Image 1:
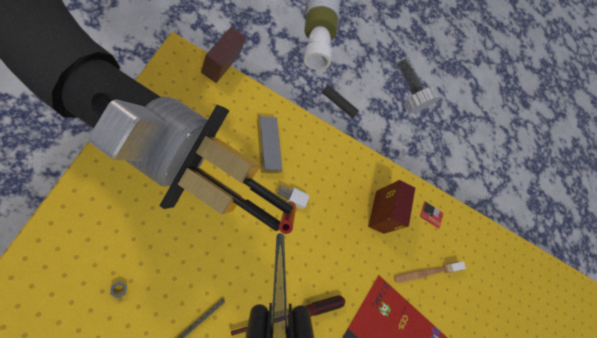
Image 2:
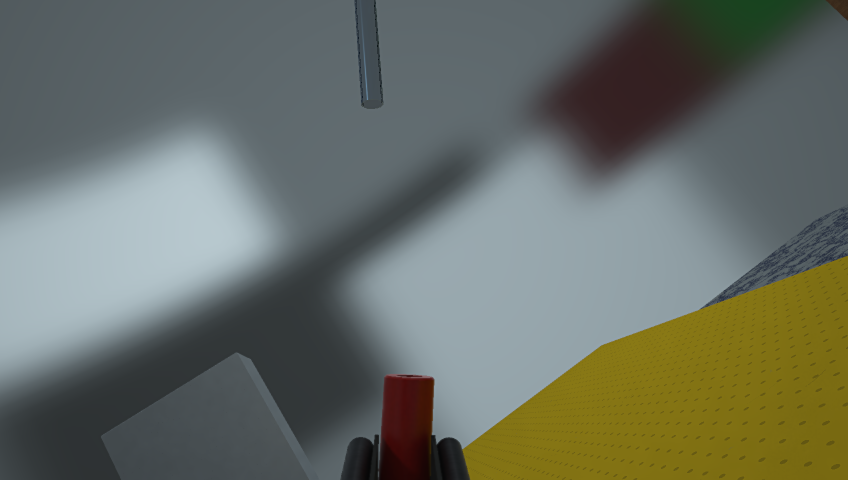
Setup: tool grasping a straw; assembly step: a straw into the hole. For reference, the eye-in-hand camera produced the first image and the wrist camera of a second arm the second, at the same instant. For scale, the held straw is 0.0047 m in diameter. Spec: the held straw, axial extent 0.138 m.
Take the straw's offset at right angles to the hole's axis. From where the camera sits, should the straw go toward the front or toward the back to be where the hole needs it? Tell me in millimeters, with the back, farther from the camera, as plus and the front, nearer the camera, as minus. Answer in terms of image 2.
+5.5 mm
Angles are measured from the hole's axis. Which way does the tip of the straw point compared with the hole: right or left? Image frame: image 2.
Right
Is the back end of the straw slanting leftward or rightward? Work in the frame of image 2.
It slants leftward.
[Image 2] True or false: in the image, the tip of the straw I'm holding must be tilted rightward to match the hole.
False
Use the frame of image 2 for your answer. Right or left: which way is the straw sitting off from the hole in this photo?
left
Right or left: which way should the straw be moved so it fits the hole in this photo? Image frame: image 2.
right
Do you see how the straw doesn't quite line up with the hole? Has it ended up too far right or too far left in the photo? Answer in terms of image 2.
It's ended up too far left.
